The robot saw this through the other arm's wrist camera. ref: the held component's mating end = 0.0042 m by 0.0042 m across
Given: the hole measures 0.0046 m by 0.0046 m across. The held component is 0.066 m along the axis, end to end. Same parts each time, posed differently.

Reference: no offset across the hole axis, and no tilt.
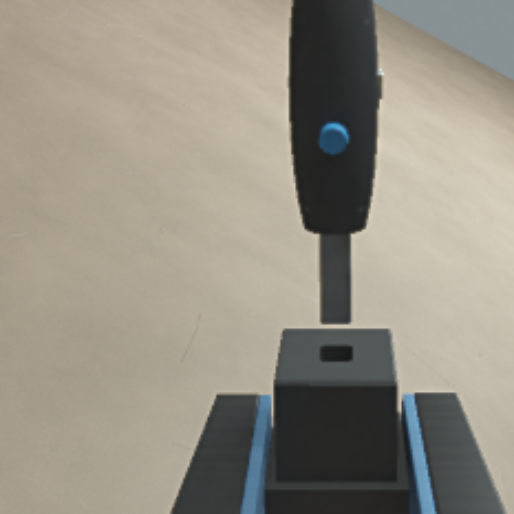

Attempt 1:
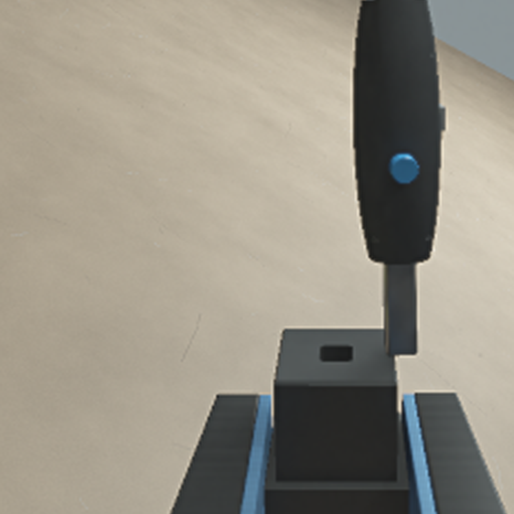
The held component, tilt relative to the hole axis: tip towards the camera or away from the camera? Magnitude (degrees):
5° towards

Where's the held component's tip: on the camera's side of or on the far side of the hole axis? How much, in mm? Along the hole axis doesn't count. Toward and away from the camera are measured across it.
0.6 mm to the far side

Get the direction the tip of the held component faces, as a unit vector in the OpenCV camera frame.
[0.03, 0.99, 0.17]

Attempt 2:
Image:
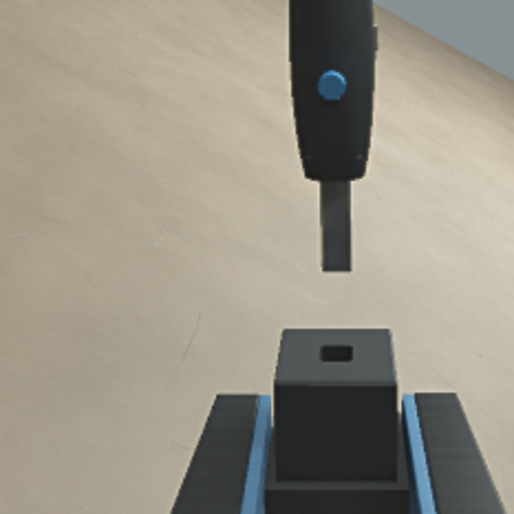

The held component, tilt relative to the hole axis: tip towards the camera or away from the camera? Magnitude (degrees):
3° towards

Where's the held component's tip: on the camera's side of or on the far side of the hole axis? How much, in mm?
5.5 mm to the far side

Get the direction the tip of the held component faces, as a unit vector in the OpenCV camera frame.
[0.02, 0.98, 0.20]

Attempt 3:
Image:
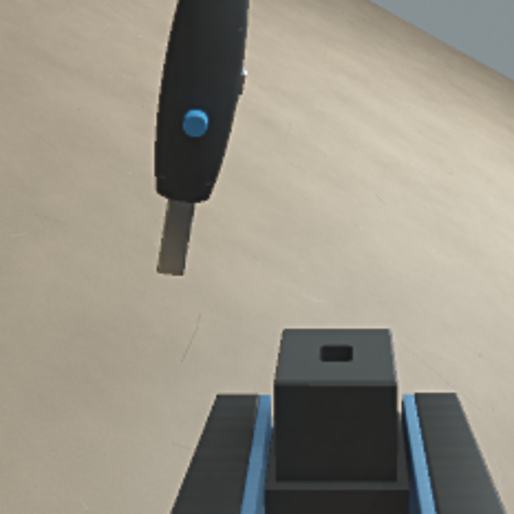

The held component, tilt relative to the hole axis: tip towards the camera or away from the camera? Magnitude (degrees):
5° away

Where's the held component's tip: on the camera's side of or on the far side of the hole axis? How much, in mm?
21.4 mm to the far side

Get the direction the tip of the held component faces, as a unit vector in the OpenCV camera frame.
[-0.20, 0.93, 0.31]

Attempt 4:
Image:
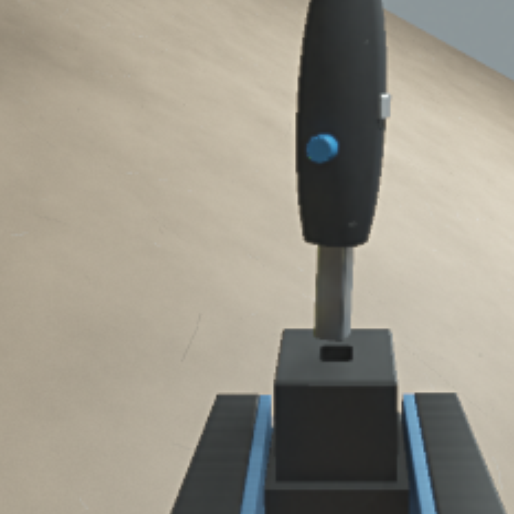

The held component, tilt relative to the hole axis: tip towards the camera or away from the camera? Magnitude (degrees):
8° towards

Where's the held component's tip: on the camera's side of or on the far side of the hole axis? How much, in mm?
1.1 mm to the far side

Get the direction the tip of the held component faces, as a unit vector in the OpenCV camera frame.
[-0.04, 0.99, 0.11]

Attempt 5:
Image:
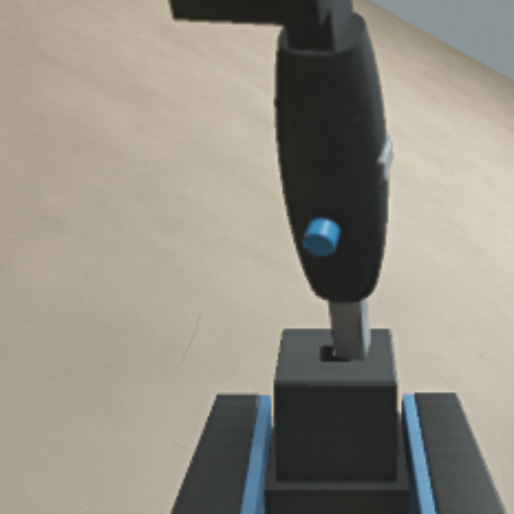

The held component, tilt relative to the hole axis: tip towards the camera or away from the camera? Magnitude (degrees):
24° away

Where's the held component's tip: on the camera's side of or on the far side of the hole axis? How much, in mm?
3.9 mm to the camera's side

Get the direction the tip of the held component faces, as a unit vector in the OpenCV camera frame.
[0.08, 0.79, 0.61]

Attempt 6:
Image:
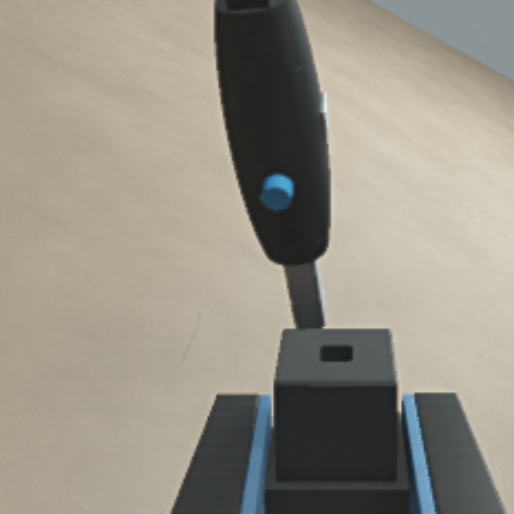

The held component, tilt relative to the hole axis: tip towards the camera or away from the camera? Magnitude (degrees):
19° away

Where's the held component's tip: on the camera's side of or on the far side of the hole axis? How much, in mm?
1.2 mm to the far side

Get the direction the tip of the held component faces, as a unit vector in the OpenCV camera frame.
[0.12, 0.83, 0.54]
